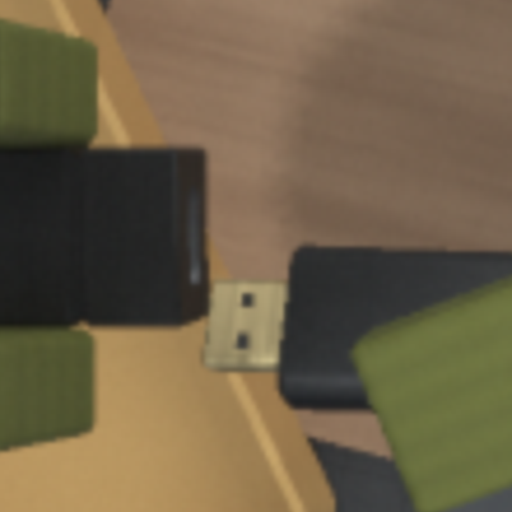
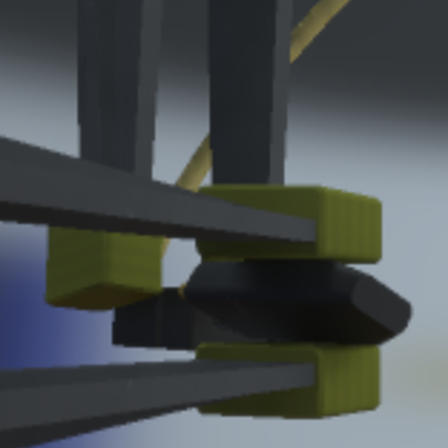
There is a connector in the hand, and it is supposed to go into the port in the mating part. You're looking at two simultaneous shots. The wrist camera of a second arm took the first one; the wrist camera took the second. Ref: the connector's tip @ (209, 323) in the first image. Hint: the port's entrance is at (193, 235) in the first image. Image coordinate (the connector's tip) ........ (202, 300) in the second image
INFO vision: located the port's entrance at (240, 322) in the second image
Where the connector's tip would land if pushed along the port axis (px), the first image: (186, 323)
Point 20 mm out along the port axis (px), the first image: (422, 236)
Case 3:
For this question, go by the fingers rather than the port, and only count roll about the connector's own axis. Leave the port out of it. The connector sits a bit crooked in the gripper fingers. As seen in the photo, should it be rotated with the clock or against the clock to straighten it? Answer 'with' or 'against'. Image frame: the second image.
against
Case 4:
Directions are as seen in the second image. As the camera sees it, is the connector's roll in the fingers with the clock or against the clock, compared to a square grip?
with the clock
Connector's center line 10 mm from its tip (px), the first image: (325, 328)
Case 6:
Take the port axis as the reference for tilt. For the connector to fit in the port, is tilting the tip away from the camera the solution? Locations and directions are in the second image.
No
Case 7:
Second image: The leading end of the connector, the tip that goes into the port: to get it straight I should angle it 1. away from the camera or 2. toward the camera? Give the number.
2
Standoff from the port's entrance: 2.0 mm
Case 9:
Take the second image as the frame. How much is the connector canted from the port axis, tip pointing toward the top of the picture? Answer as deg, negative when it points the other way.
0
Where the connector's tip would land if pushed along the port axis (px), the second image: (195, 300)
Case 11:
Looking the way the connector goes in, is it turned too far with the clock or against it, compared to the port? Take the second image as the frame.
With it
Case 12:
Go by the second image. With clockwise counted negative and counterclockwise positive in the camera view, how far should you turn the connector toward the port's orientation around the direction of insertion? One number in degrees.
+25°
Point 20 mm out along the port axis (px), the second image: (322, 325)
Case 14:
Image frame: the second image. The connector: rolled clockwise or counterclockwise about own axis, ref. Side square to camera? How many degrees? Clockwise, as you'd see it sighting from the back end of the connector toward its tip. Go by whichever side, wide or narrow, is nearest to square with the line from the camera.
Clockwise, 29°
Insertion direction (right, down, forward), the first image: [-1.00, -0.01, 0.03]
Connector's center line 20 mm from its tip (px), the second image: (282, 302)
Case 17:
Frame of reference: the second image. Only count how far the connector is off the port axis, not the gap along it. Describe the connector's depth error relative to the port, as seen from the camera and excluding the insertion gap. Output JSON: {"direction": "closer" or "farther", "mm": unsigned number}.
{"direction": "closer", "mm": 7.3}
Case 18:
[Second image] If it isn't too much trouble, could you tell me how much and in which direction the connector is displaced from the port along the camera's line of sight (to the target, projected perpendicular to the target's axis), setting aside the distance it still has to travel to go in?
7.3 mm toward the camera
